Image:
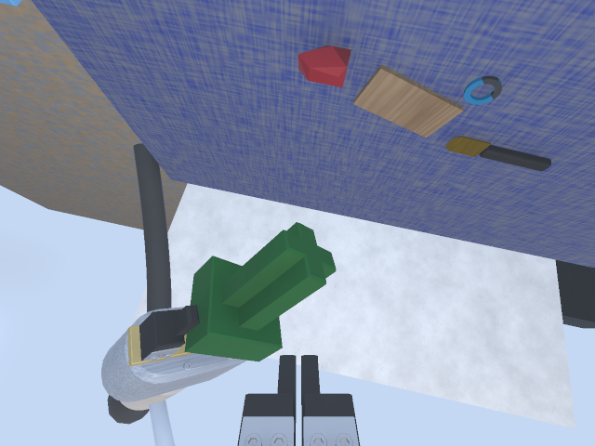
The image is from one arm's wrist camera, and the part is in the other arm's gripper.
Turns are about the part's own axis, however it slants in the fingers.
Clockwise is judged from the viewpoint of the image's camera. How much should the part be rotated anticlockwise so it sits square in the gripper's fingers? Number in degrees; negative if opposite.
+16
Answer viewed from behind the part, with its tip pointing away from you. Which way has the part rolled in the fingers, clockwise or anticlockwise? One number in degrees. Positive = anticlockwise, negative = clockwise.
+16
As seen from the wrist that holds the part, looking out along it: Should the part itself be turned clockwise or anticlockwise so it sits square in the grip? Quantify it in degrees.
16° clockwise
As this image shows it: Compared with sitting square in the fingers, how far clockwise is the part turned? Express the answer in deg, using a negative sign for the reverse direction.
+16
